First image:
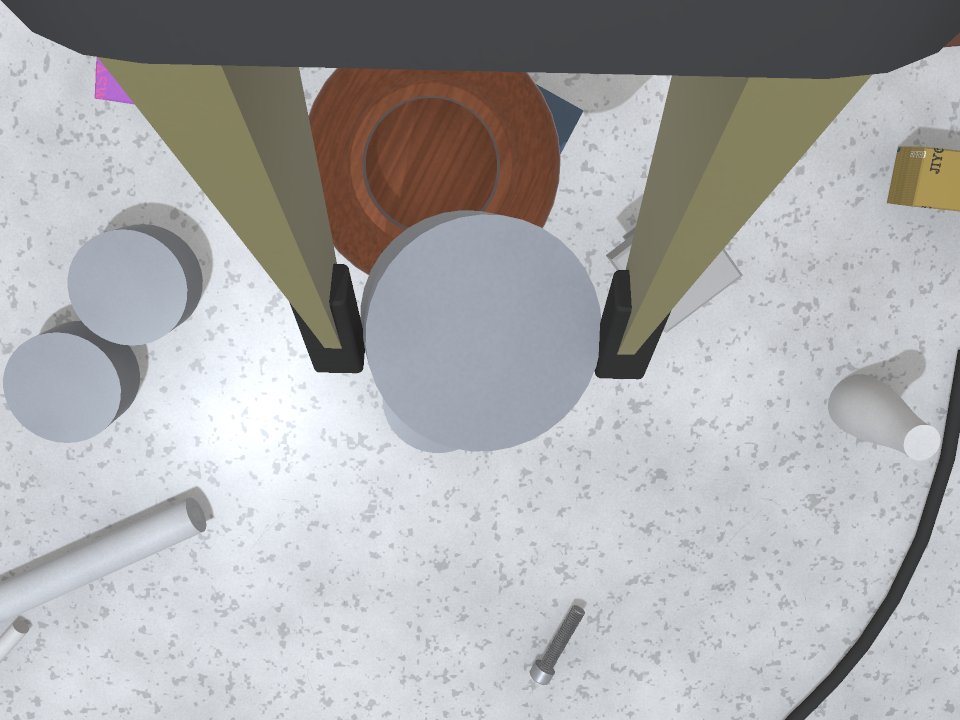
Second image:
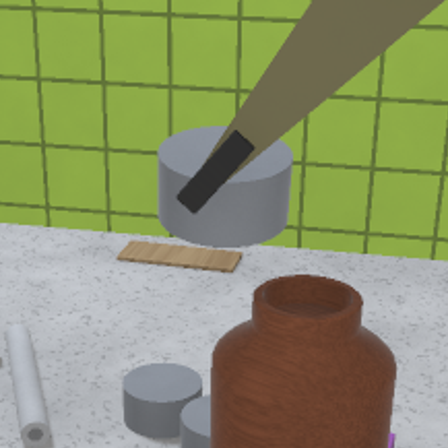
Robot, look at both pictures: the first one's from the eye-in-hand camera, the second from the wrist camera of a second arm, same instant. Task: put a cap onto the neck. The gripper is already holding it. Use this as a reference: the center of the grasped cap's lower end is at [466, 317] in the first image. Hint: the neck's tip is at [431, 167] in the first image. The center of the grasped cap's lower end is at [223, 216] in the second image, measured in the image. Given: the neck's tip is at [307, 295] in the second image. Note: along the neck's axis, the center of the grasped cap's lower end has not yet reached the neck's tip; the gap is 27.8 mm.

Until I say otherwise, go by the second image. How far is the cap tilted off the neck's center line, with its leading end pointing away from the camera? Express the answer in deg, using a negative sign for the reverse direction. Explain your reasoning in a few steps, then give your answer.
Leading end at [223, 216]
10 mm back along its center line: [224, 187]
If it were straight, that would be at [223, 185]
The difference has a component of 1.3 px nearer to the camera
At about 1.05 px/mm, that's 1.3 / 1.05 = 1.2 mm
Its rear end leans asin(1.2 / 10) = 7° that way, so its leading end points further from the camera
Final answer: 7
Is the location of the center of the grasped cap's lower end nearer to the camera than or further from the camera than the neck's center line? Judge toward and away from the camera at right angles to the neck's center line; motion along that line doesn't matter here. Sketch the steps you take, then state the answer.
Leading end at [223, 216], neck at [307, 295]
Gap along the axis ≈ 27.8 mm
Pushed straight on, it lands at [221, 296]
Its miss has a component of 4.2 px nearer to the camera
Scale that way ≈ 1.27 px/mm
Offset = 4.2 / 1.27 = 3.3 mm
Final answer: Nearer
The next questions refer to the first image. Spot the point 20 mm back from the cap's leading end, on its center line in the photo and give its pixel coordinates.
[484, 334]
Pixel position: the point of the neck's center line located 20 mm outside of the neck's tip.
[431, 169]
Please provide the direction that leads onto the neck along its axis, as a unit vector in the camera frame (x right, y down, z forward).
[-0.05, -0.23, 0.97]
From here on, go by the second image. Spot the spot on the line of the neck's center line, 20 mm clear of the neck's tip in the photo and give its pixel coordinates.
[311, 239]
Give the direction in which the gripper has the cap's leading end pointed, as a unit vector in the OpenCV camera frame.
[-0.03, 0.82, 0.58]
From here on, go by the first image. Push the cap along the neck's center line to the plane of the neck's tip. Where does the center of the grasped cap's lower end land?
[462, 293]
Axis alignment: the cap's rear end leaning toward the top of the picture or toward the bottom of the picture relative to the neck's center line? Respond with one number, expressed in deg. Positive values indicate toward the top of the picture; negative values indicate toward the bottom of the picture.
2
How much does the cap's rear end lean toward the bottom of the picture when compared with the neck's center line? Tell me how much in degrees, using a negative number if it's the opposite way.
-2
